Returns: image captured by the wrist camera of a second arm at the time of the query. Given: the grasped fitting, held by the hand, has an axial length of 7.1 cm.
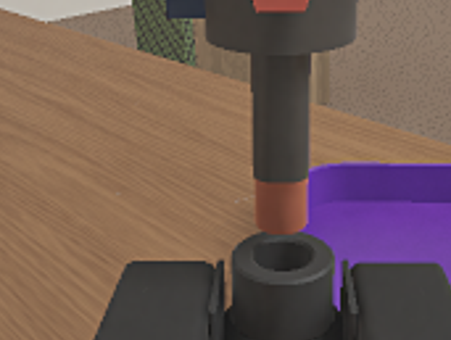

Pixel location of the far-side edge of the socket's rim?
[282, 238]
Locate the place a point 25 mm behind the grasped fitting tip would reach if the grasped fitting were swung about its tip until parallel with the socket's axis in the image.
[280, 42]
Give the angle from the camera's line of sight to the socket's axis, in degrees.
59°
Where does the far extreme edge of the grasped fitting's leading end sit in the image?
[281, 210]
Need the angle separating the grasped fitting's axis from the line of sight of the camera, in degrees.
62°
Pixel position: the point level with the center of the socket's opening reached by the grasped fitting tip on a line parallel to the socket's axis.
[281, 248]
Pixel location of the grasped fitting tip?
[281, 222]
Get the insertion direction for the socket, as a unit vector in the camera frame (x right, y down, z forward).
[0.01, 0.92, 0.39]
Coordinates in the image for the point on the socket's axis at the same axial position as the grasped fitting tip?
[282, 227]
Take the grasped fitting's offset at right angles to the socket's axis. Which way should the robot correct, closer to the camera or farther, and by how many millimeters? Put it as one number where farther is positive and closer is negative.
-1.3 mm
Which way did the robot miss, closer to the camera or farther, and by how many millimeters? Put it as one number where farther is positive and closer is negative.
+1.3 mm
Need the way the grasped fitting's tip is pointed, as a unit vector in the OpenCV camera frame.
[0.01, 0.92, 0.39]
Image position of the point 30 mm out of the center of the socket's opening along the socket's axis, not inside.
[282, 37]
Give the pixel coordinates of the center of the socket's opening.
[282, 253]
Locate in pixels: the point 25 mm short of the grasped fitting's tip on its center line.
[280, 42]
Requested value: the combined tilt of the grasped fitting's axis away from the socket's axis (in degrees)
0°
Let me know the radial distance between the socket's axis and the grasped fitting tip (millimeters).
1.3 mm
